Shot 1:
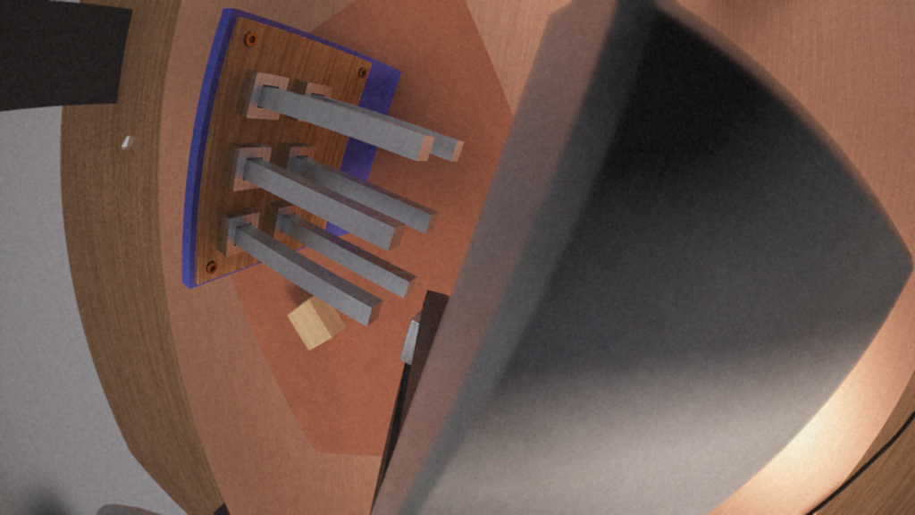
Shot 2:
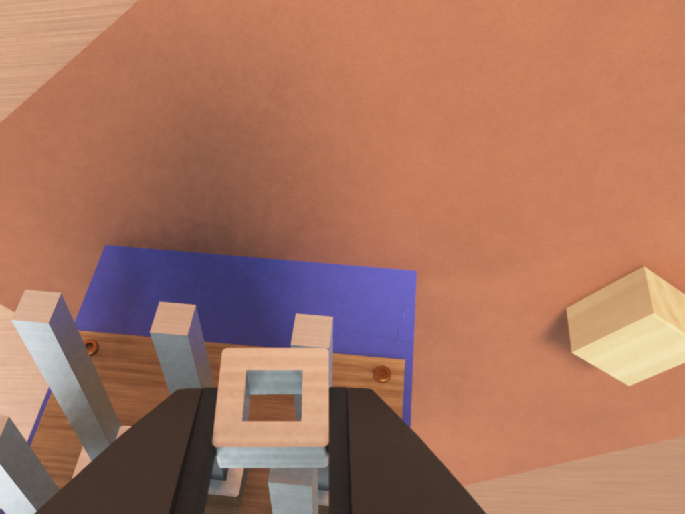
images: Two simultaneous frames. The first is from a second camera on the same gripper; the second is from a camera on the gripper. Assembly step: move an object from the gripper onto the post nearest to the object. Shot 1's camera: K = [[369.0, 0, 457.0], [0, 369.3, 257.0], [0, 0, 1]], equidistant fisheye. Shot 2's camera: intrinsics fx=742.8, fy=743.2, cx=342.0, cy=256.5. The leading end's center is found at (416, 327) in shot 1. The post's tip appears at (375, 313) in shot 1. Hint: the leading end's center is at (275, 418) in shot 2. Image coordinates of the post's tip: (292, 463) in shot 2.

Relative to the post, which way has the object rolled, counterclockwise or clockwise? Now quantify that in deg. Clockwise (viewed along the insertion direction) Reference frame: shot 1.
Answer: 6° counterclockwise

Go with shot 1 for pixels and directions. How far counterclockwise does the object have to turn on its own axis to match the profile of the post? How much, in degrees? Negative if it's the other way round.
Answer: -6

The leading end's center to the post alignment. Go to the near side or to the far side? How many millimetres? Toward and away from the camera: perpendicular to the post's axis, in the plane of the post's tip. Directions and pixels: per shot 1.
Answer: 0.6 mm to the far side

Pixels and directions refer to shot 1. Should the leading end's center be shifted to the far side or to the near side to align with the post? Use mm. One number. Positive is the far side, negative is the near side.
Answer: 0.6

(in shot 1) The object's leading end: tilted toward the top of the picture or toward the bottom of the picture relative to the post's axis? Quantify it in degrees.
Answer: 0°

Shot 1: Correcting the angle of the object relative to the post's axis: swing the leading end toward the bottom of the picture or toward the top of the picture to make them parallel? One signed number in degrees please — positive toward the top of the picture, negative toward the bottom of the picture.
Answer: 0
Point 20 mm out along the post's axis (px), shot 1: (440, 348)
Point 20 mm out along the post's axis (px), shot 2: (286, 392)
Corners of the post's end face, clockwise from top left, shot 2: (274, 441), (316, 445), (311, 486), (267, 482)
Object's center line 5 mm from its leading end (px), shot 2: (273, 399)
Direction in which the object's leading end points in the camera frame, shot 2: [-0.02, 0.64, 0.77]
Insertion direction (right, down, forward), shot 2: [-0.02, 0.64, 0.77]
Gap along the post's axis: 12.0 mm
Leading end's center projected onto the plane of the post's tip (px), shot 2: (280, 459)
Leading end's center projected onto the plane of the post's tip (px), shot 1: (377, 307)

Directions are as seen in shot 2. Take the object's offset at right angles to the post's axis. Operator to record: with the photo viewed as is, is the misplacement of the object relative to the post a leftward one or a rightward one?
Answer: Leftward
